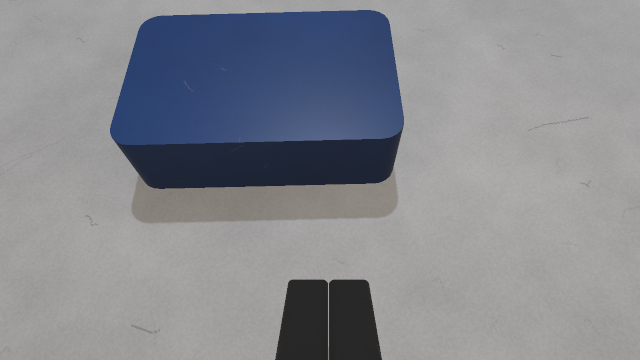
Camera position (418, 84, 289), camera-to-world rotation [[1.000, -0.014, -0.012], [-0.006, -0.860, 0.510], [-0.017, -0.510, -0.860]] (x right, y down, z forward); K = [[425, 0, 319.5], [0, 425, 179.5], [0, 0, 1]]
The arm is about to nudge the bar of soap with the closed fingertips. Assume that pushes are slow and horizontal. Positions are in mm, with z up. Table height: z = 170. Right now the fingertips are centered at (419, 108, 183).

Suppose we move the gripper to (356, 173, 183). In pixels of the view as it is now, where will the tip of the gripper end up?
(128, 112)

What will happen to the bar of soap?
It slides, and turns clockwise by about 25° (seen from above).

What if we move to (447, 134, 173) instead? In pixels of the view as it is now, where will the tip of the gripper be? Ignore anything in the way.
(423, 233)

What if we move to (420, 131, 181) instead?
(332, 232)
